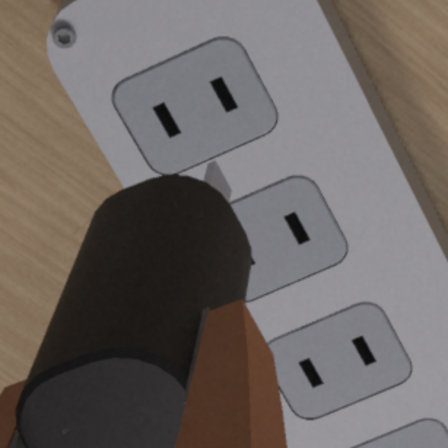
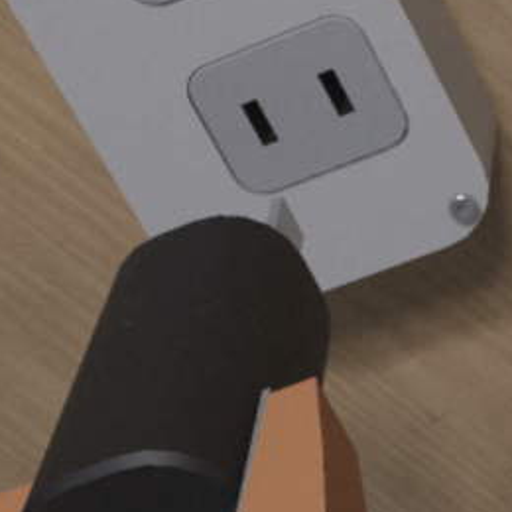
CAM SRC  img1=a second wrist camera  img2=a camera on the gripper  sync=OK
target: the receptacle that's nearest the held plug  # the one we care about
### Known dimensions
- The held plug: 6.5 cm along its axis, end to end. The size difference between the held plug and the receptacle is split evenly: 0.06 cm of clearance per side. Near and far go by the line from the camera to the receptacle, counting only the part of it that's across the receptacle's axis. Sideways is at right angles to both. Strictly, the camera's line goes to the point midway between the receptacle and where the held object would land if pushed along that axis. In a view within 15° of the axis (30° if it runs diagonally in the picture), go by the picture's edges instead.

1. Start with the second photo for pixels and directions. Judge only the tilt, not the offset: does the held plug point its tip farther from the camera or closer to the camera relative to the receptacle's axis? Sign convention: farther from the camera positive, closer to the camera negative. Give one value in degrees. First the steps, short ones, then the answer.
If it were straight, the held plug would be seen about 32° from end-on
It's seen about 30° from end-on
Its back end leans 32 - 30 = 2° closer to the camera, so its tip points farther from the camera
=> 2
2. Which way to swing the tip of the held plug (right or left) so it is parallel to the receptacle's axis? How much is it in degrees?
right, 3 deg
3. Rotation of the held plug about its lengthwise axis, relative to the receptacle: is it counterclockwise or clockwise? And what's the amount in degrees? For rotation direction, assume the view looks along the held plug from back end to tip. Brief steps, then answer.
Across its tip, its midline runs from (194, 253) to (293, 214)
Matched to the receptacle, that would run from (194, 253) to (293, 213)
So it's rolled about 1° clockwise
=> clockwise, 1 deg
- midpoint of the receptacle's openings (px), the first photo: (195, 107)
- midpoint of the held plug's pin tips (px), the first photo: (187, 188)
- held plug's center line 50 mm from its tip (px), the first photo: (137, 364)
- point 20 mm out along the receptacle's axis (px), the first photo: (187, 149)
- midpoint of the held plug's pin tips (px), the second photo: (243, 233)
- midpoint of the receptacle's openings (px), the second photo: (297, 107)
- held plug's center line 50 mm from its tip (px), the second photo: (178, 472)
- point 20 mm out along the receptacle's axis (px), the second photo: (274, 172)
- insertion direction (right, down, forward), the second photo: [0.07, -0.41, 0.91]
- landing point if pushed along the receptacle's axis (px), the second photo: (290, 108)
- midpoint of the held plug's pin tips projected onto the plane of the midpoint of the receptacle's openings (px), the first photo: (200, 106)
